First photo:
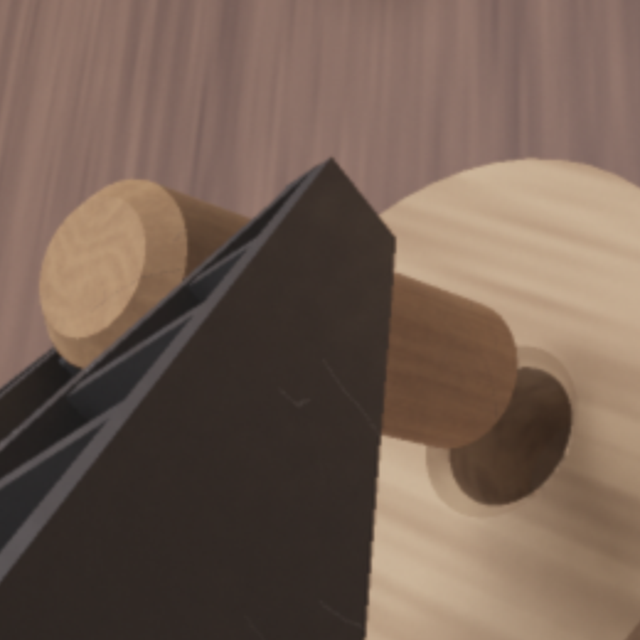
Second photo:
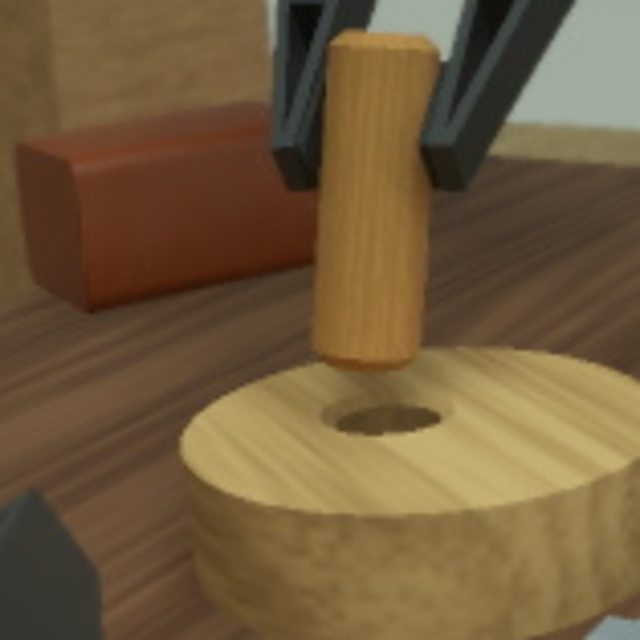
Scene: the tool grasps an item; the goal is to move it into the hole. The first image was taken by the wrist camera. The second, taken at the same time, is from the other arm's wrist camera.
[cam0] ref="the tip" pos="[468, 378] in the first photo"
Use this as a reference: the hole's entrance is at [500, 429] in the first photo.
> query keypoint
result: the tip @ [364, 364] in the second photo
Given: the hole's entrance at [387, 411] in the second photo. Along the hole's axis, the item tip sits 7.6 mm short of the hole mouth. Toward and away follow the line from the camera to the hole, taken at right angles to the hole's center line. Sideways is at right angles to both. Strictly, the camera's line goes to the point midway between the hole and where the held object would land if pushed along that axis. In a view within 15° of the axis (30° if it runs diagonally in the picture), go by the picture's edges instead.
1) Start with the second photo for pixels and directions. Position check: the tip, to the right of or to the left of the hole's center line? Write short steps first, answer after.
Tip at [364, 364], hole at [387, 411]
Gap along the axis ≈ 7.6 mm
Pushed straight in, it lands at [368, 416]
Its miss has a component of 19.0 px to the left
Scale that way ≈ 7.19 px/mm
Offset = 19.0 / 7.19 = 2.6 mm
Final answer: Left

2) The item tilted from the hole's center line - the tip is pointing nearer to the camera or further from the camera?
Nearer

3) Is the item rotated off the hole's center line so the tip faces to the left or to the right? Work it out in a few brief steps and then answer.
Tip at [364, 364]
30 mm back along its center line: [378, 146]
If it were straight, that would be at [349, 150]
The difference has a component of 29.4 px to the right
At about 7.55 px/mm, that's 29.4 / 7.55 = 3.9 mm
Its tail end leans asin(3.9 / 30) = 7° that way, so its tip points to the left
Final answer: Left

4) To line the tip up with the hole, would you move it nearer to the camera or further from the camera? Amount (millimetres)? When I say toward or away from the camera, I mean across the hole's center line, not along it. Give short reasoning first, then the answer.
The second photo: tip at [364, 364], hole at [387, 411]
The first photo: tip at [468, 378], hole at [500, 429]
Let g be the gap along the axis, d the offset away from the second photo's camera, and s the offset to the right in the second photo
s ≈ -2.6 mm
In the second photo it looks 6.7 mm out along the axis: 0.94 g + 0.33 d = 6.7
In the first photo it looks 5.4 mm out along the axis: 0.66 g - 0.72 d + 0.21 s = 5.4
Solving: g = 7.6 mm, d = -1.3 mm
Final answer: 1.3 mm further
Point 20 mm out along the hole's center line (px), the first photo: [376, 359]
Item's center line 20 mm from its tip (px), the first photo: [329, 336]
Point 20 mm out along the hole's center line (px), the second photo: [377, 273]
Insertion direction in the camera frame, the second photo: [0.05, 0.89, 0.46]
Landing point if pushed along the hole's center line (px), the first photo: [511, 403]

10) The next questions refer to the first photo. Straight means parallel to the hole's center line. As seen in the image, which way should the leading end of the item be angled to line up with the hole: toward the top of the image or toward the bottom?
bottom

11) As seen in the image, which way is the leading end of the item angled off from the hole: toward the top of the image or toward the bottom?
top

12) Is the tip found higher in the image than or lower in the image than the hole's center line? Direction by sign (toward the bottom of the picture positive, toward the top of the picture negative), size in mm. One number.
-2.9

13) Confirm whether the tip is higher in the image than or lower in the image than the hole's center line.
Higher
